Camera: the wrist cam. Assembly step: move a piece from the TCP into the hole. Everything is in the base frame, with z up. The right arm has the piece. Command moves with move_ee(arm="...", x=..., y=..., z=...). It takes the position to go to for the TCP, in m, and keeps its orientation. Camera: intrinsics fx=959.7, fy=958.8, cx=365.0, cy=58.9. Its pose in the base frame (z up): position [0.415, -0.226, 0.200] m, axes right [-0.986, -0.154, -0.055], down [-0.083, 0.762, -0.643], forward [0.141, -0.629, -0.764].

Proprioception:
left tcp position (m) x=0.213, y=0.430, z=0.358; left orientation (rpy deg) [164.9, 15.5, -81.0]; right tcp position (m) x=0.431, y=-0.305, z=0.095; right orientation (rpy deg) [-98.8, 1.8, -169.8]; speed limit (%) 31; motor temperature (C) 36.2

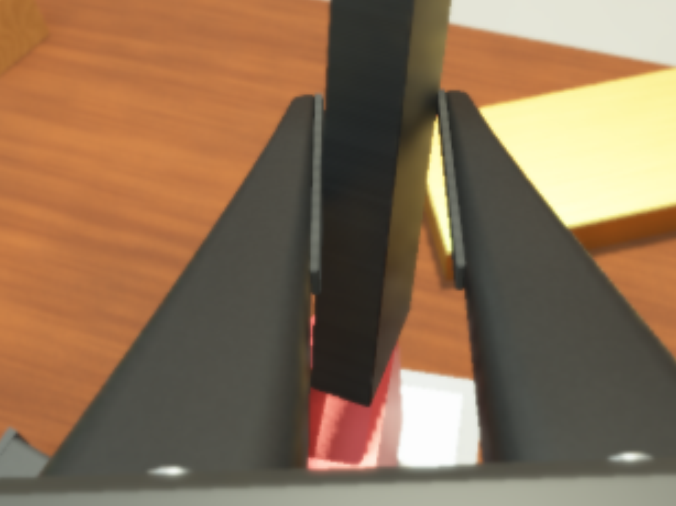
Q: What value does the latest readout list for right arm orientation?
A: [-98.8, 1.8, -169.8]
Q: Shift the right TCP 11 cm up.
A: move_ee(arm="right", x=0.431, y=-0.305, z=0.205)
